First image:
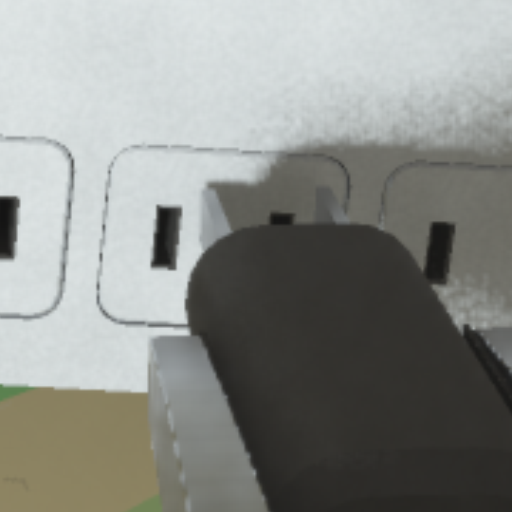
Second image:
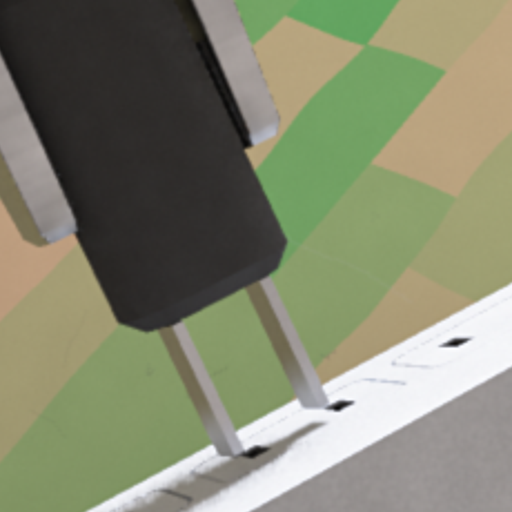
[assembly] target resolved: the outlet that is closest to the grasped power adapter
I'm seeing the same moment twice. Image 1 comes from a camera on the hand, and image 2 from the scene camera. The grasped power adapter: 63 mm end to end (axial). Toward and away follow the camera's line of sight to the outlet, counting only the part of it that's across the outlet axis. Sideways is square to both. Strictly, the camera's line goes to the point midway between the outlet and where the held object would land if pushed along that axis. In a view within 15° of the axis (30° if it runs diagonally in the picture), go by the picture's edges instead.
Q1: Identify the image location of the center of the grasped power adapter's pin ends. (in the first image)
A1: [263, 212]
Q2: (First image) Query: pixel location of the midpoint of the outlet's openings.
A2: [222, 241]
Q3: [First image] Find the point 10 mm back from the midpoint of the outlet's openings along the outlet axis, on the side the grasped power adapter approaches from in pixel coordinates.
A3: [238, 281]
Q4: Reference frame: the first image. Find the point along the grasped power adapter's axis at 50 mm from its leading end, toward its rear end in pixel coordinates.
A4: [378, 464]
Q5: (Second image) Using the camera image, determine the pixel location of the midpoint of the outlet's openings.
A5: [297, 428]
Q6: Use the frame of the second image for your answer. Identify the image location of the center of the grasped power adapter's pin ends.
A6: [275, 431]
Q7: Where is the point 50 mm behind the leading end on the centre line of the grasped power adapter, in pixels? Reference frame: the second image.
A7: [102, 70]
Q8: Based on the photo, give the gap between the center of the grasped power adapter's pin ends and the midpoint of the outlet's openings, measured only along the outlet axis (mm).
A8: 2 mm
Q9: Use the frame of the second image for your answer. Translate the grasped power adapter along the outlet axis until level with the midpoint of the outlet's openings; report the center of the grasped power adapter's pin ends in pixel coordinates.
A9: [281, 444]
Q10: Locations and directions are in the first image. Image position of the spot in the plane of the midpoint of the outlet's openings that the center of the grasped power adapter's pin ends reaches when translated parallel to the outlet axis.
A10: [260, 205]
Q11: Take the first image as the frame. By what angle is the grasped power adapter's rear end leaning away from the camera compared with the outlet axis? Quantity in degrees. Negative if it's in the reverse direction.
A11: 0
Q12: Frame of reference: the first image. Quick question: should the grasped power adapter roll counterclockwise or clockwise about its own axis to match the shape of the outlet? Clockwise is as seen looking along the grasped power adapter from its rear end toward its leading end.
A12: Clockwise
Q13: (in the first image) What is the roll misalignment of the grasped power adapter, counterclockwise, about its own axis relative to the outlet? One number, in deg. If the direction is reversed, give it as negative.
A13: 5
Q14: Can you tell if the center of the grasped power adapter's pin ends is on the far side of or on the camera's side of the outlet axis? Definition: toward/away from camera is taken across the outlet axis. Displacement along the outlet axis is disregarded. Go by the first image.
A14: Camera's side
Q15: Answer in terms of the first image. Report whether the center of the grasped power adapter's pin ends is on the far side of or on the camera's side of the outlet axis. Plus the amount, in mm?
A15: Camera's side, 2 mm
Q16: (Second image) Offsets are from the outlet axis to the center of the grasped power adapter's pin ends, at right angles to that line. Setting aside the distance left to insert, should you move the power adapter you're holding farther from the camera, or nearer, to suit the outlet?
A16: Farther
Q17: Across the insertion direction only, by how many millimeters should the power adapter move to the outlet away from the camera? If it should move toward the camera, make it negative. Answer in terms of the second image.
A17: +5 mm
